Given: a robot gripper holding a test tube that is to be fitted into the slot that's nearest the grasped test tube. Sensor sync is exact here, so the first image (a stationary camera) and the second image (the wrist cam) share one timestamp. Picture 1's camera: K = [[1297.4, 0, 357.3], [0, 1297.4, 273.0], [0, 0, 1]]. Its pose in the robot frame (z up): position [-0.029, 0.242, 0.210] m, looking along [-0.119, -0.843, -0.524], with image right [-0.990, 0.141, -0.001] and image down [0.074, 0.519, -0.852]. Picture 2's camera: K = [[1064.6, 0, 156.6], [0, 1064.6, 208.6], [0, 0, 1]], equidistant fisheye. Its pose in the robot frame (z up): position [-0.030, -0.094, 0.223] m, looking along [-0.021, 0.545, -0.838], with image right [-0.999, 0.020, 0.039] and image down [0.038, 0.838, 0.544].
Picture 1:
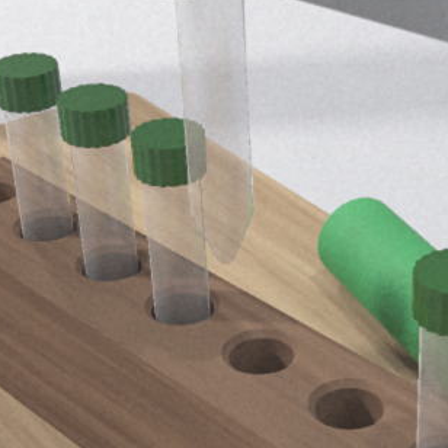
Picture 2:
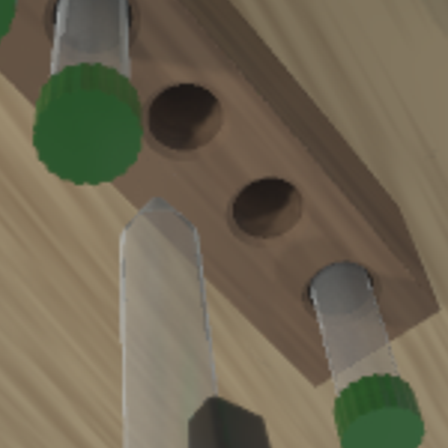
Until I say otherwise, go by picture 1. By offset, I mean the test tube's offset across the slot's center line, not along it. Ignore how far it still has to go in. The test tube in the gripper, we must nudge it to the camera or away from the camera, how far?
Away from the camera, 2.6 mm.
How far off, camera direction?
2.6 mm too close to the camera.
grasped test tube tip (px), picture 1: [225, 260]
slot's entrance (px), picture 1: [261, 350]
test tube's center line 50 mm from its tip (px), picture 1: [211, 35]
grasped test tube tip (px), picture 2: [156, 204]
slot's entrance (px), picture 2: [185, 121]
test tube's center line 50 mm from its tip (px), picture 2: [171, 405]
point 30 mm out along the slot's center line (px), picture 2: [196, 205]
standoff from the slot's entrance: 25.6 mm
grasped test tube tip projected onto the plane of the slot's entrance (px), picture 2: [151, 133]
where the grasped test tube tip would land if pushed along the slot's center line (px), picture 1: [232, 359]
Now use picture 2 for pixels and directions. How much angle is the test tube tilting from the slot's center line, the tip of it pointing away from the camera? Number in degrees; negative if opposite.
0
